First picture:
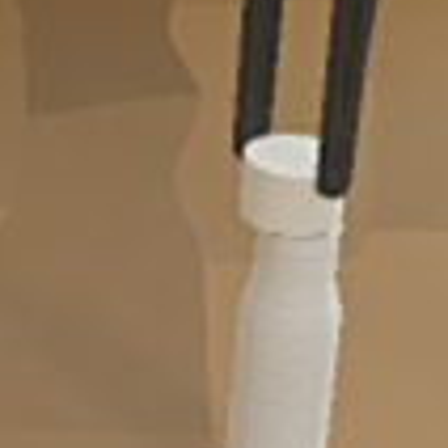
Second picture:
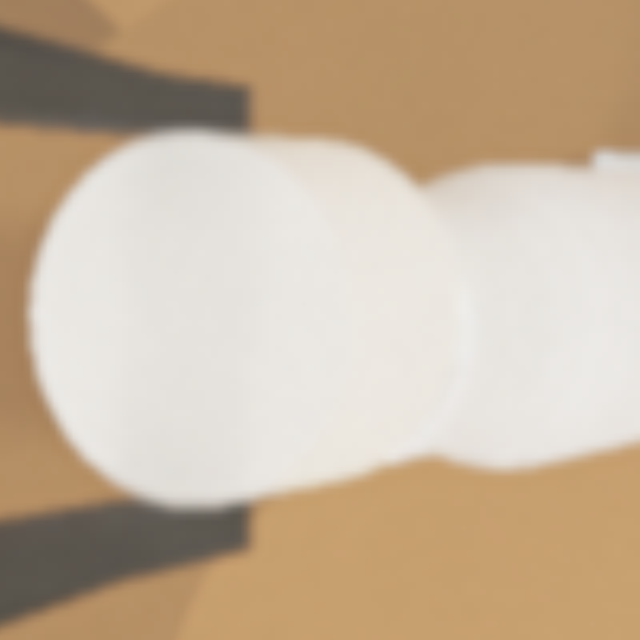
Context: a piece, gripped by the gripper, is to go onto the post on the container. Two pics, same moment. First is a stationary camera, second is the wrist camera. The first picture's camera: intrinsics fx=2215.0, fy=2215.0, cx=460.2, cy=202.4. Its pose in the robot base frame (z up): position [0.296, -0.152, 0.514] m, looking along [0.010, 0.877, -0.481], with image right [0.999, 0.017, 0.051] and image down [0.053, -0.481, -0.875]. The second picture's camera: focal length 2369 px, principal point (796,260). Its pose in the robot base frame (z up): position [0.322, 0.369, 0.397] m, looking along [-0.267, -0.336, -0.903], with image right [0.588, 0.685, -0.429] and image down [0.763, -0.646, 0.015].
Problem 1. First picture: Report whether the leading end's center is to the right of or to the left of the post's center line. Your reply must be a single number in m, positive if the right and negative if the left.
-0.0022
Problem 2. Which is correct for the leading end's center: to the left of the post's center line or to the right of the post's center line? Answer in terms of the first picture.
Left
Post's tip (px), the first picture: (299,221)
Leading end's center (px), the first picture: (290,214)
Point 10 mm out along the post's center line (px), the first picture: (303,181)
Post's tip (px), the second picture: (346,330)
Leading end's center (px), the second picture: (311,310)
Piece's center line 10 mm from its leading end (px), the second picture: (230,316)
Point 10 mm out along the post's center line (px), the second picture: (267,337)
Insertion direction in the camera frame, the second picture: [0.33, -0.02, 0.94]
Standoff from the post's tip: 0.0016 m
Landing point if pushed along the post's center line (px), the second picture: (323,309)
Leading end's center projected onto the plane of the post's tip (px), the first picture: (289,221)
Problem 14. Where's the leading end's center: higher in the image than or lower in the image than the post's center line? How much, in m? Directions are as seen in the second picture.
0.0016 m higher
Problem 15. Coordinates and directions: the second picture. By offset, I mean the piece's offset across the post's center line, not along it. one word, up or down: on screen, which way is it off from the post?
up
